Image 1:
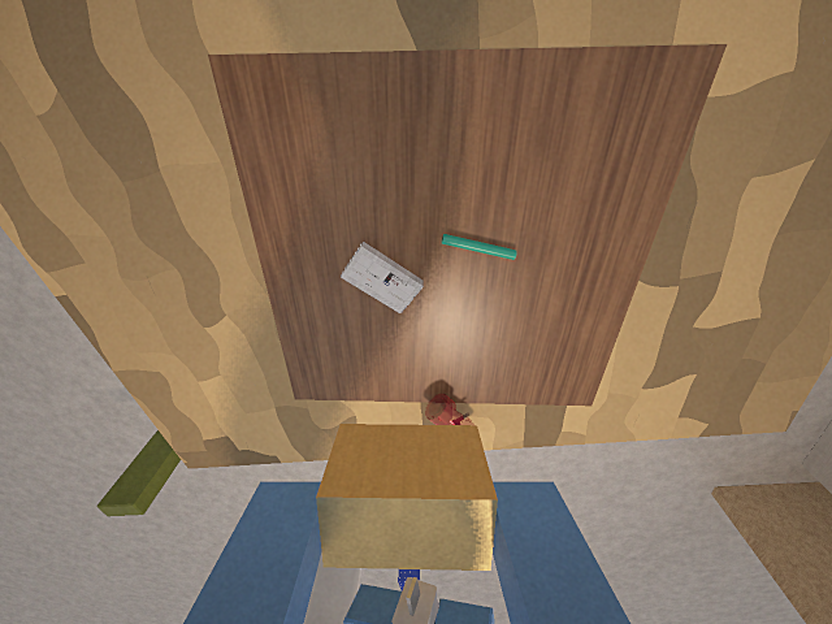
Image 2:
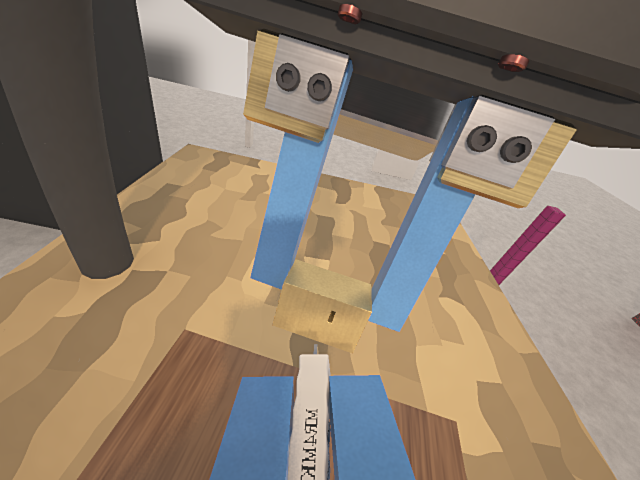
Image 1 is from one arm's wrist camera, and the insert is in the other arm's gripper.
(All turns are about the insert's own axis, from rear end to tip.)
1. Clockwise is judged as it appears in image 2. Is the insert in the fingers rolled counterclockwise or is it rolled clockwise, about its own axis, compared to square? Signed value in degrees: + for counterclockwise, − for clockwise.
6

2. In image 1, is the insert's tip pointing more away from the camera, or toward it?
toward
